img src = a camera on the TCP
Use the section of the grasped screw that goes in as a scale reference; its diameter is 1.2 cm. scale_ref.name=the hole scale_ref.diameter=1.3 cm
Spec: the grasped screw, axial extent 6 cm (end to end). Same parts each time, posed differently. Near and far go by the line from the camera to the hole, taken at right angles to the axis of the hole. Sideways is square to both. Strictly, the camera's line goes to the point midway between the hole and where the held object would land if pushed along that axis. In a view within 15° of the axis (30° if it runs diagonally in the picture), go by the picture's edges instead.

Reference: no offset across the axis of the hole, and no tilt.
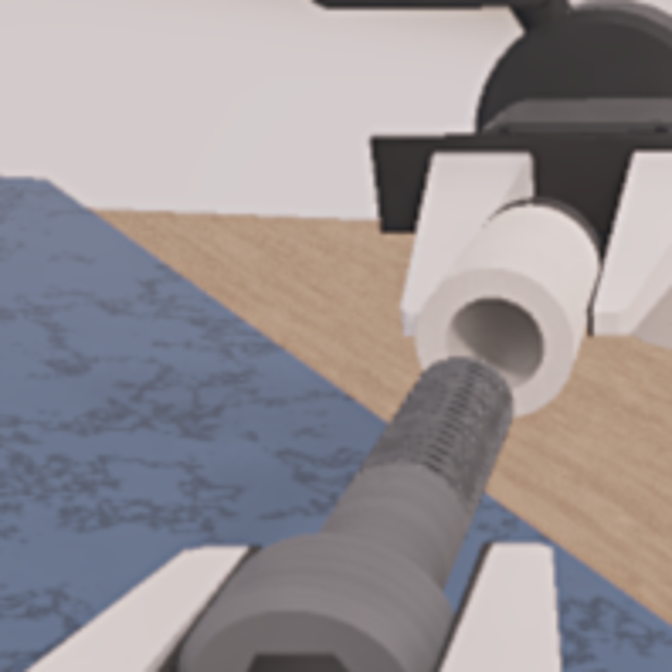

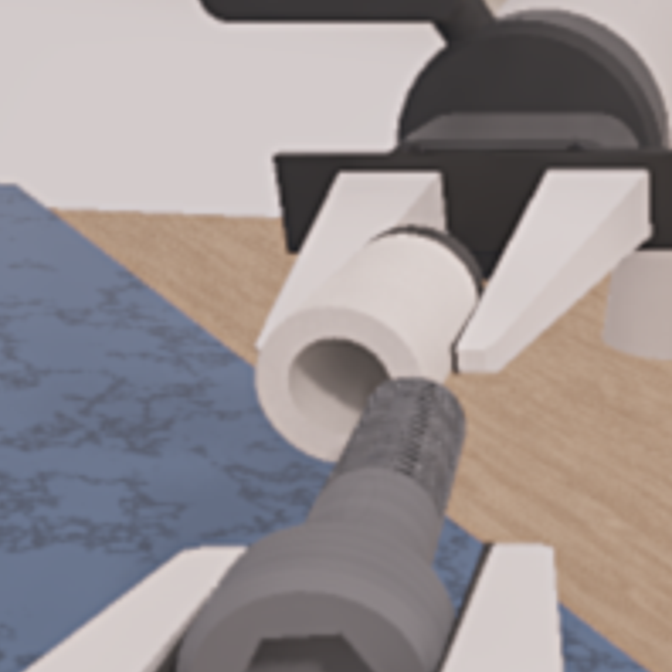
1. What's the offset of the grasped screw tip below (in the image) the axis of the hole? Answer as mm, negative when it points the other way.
0.4
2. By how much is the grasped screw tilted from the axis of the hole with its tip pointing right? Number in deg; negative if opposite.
-6
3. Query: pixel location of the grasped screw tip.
(416,423)
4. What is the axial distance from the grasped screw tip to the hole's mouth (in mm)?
11.0 mm

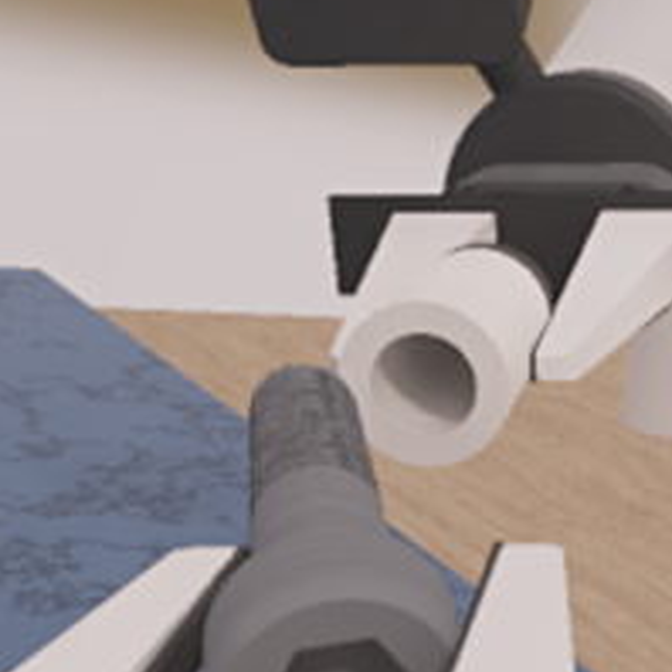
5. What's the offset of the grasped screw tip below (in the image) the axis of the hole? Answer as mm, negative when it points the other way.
0.4
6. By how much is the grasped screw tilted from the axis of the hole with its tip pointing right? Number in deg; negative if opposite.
-20
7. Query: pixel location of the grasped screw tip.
(303,411)
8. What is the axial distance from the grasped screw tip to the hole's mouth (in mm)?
9.6 mm

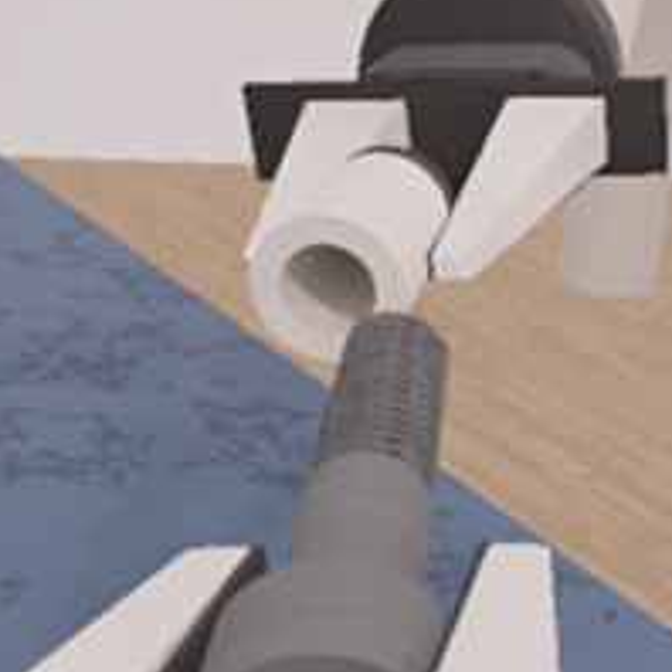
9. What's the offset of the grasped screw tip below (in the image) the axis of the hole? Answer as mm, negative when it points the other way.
-2.1
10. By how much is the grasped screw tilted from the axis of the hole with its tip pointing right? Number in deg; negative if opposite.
-5
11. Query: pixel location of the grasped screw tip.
(397,356)
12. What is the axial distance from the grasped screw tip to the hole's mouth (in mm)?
30.3 mm
